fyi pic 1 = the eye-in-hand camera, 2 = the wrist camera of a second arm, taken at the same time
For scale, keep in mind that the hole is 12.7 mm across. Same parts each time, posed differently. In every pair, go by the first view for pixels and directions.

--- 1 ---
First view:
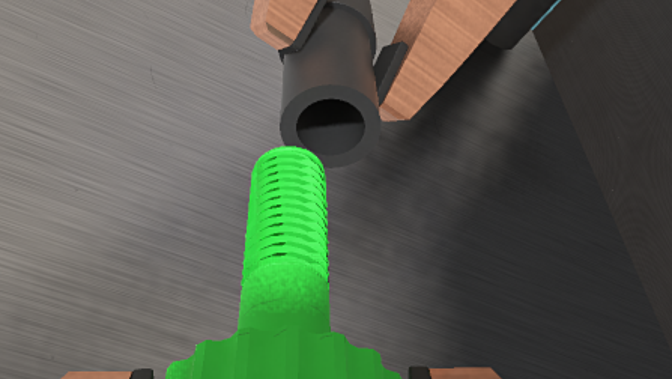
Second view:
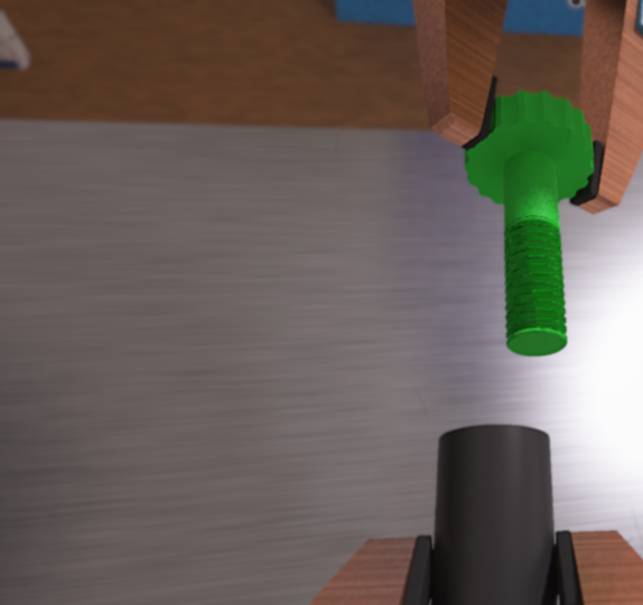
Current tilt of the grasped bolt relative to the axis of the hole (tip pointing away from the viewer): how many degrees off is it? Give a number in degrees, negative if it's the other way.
0.0
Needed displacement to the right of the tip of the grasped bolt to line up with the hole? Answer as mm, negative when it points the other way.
7.2
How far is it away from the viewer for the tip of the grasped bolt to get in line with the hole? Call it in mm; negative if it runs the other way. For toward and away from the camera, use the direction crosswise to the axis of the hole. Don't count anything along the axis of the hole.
3.6
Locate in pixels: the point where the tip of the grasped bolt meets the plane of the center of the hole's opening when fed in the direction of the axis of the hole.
(291, 111)
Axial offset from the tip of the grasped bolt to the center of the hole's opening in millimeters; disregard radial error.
18.0 mm

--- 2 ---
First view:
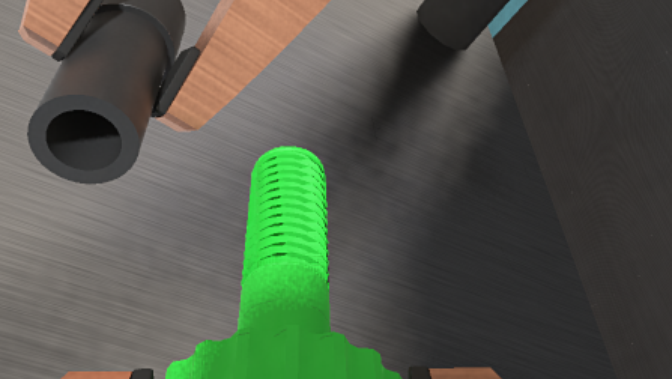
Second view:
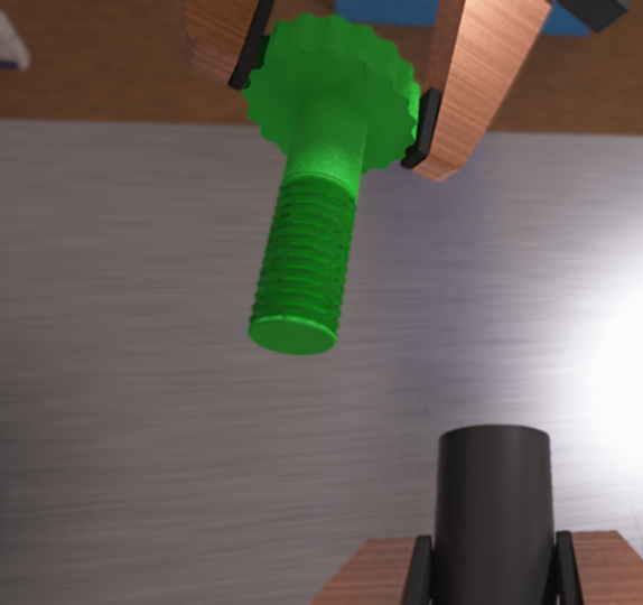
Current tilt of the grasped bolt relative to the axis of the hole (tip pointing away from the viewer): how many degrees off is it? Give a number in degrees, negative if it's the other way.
0.0
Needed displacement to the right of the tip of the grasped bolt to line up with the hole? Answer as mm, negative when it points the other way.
-33.9
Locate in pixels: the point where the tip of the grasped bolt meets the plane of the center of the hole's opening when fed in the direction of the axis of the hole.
(290, 140)
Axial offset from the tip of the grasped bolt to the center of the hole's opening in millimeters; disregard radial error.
9.1 mm
